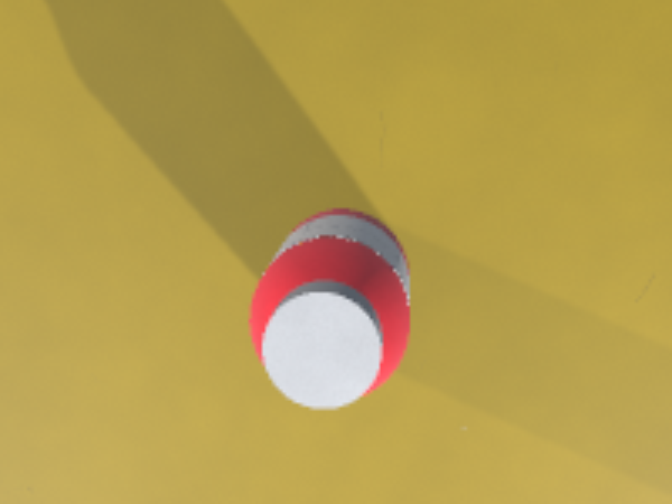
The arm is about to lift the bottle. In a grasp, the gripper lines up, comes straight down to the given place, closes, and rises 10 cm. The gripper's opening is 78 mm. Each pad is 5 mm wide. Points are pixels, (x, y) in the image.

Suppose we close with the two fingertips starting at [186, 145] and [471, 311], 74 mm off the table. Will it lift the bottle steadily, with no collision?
No
